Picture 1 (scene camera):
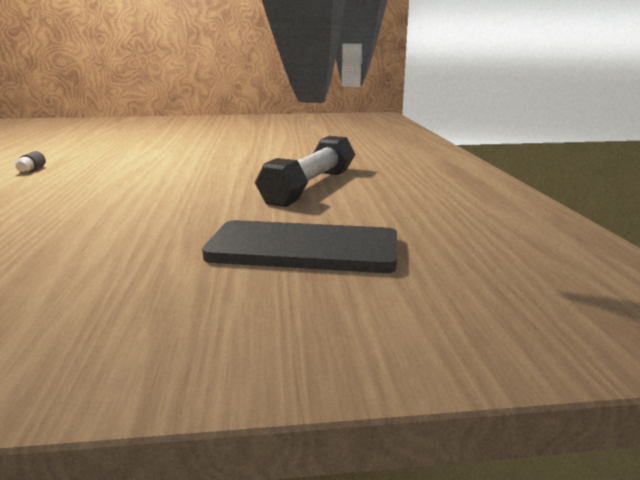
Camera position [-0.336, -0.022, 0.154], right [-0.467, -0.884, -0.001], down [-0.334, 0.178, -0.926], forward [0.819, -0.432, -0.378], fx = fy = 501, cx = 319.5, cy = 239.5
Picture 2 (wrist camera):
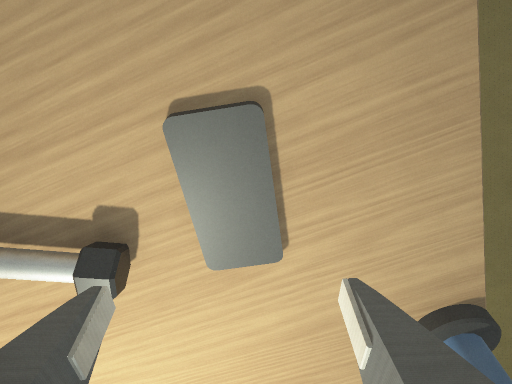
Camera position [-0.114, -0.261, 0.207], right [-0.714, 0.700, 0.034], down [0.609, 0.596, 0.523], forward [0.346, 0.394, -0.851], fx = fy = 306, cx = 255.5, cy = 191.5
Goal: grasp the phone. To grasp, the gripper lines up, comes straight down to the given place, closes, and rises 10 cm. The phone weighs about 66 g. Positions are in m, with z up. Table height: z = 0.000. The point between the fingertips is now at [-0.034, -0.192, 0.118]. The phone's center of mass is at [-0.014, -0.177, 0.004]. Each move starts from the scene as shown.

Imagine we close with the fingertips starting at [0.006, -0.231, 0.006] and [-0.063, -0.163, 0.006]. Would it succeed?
Yes

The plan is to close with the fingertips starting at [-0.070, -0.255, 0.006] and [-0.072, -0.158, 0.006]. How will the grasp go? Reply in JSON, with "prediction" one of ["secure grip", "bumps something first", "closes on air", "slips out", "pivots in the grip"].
{"prediction": "slips out"}

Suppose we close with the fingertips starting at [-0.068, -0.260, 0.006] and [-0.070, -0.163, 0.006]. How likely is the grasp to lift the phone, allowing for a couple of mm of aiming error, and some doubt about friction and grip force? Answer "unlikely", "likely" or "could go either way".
unlikely

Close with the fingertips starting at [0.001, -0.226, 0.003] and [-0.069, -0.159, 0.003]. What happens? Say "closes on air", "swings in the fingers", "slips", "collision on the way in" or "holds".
holds

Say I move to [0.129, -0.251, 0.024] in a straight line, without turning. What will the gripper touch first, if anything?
The dumbbell

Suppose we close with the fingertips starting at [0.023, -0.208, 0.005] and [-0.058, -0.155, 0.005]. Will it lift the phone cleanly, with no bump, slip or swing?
Yes

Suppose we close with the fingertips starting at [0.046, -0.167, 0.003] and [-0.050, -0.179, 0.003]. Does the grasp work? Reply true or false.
false

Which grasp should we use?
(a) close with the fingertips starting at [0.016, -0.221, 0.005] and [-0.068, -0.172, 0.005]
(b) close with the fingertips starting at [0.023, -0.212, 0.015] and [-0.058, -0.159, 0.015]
(a)

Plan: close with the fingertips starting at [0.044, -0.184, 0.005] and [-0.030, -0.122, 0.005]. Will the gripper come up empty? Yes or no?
No

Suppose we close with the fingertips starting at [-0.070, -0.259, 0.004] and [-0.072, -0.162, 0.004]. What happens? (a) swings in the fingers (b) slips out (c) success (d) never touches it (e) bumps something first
b

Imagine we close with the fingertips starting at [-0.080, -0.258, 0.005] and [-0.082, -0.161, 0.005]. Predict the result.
It slips out as the fingers close.

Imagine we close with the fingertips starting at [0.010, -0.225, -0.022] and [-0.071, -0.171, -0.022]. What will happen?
A finger hits the table on the way in.

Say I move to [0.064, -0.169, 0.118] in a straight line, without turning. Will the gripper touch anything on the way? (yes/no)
no

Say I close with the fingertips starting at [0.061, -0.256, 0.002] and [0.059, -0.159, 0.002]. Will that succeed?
No
